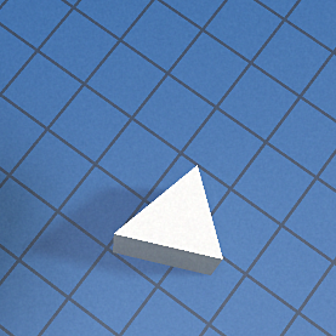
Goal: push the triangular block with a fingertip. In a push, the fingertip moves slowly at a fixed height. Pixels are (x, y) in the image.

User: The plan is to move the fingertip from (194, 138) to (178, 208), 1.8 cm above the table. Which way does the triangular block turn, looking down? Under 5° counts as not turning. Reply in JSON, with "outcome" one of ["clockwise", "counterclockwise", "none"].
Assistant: {"outcome": "clockwise"}
